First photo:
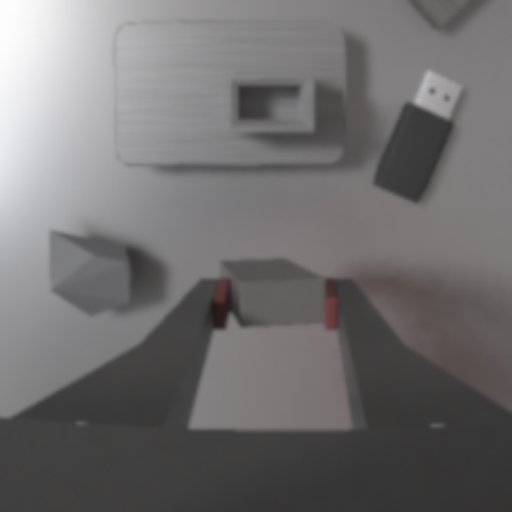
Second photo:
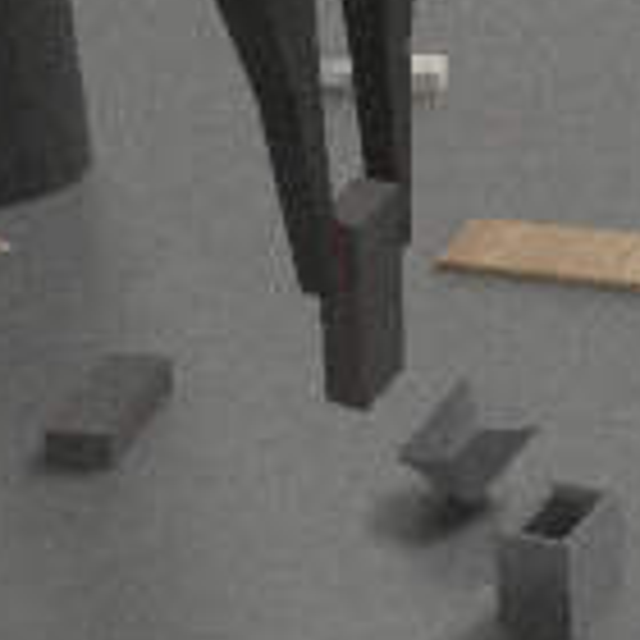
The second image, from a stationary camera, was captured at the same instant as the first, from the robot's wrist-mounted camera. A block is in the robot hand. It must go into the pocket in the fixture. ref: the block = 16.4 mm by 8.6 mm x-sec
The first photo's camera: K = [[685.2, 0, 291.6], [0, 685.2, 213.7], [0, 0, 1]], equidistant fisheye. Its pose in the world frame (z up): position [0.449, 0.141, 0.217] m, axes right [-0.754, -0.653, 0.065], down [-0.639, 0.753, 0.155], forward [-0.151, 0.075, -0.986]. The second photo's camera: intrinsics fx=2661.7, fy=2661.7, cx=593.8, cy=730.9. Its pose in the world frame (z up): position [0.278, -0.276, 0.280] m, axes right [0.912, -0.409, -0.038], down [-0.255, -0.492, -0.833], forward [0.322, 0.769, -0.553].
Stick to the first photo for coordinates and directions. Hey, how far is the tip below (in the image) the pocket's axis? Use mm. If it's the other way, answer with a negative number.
+43
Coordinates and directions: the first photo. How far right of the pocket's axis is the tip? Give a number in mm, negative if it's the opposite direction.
-5
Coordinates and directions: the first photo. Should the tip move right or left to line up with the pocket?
right
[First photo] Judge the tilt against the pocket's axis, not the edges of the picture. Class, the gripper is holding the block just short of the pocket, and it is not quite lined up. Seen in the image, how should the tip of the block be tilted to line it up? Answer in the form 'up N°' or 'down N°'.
up 7.0°
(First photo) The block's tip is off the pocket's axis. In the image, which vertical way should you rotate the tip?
Up
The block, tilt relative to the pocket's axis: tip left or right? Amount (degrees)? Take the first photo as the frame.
left, 7.6 degrees
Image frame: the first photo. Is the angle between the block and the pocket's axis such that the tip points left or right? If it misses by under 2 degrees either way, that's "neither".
left
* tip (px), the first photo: (253, 276)
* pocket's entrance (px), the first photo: (270, 102)
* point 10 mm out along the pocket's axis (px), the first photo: (271, 102)
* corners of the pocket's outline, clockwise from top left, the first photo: (237, 85), (302, 84), (302, 120), (237, 120)
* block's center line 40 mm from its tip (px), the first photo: (282, 302)
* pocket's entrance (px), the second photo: (557, 511)
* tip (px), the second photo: (366, 385)
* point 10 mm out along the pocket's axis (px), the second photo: (554, 464)
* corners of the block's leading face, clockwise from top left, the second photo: (366, 357), (405, 368), (365, 413), (326, 402)
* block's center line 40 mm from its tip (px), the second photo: (357, 207)
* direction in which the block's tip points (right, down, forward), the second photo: [-0.02, 0.73, 0.69]
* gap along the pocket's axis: 17 mm
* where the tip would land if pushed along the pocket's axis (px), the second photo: (373, 461)
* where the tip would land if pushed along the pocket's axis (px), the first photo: (252, 261)
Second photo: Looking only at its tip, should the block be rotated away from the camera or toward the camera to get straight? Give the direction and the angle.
Toward the camera, 10.0°
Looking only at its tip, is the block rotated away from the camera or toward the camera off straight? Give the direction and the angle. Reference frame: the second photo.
Away from the camera, 10.0°
